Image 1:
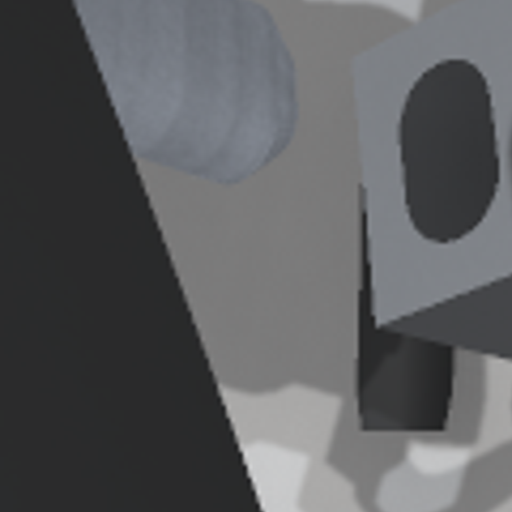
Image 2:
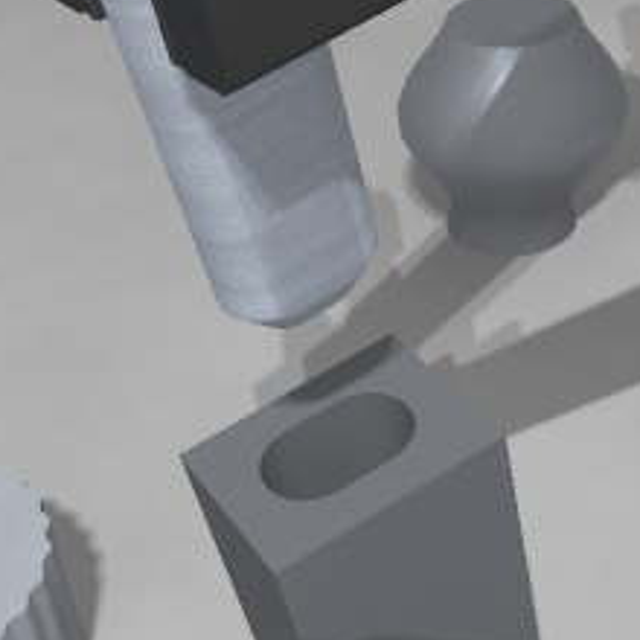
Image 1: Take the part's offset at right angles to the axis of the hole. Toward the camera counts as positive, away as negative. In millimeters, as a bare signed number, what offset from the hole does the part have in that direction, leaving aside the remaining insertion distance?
-0.8

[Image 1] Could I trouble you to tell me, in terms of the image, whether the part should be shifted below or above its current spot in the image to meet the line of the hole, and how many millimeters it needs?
Above, 1.5 mm

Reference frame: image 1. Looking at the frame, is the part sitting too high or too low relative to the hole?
Too low

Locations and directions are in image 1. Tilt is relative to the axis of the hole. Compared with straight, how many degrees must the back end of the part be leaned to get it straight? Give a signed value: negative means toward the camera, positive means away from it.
-3.7°
